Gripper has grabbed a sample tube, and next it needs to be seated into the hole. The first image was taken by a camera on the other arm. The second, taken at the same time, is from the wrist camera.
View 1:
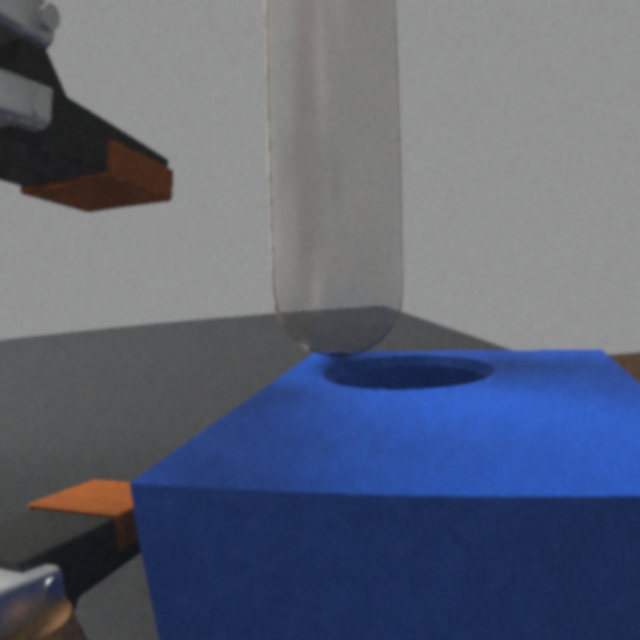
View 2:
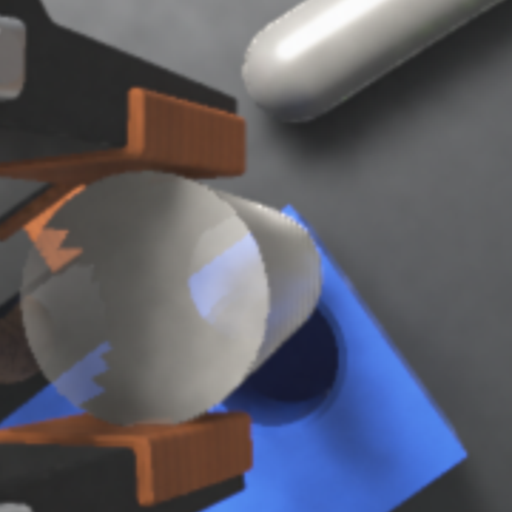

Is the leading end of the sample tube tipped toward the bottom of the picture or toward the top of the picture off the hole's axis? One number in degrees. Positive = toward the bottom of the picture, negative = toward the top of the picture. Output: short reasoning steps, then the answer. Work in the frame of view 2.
Leading end at (262, 273)
50 mm back along its center line: (232, 280)
If it were straight, that would be at (231, 269)
The difference has a component of 10.6 px toward the bottom of the picture
At about 5.7 px/mm, that's 10.6 / 5.7 = 1.9 mm
Its tail end leans asin(1.9 / 50) = 2° that way, so its leading end points toward the top of the picture
Answer: -2

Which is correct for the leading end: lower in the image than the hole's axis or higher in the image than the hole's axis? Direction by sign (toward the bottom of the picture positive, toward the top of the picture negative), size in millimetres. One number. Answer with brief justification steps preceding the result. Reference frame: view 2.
Leading end at (262, 273), hole at (269, 359)
Gap along the axis ≈ 1.7 mm
Pushed straight in, it lands at (263, 274)
Its miss has a component of 85.2 px toward the top of the picture
Scale that way ≈ 4.51 px/mm
Offset = 85.2 / 4.51 = 18.9 mm
Answer: -18.9

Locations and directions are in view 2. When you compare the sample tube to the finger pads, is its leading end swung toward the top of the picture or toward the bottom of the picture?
Up
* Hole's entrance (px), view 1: (408, 370)
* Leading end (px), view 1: (339, 354)
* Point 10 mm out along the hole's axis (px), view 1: (407, 320)
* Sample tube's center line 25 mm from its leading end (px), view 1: (336, 239)
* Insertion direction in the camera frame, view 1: [0.05, 0.97, 0.22]
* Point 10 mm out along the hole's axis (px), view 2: (265, 361)
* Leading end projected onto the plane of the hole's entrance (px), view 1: (340, 362)
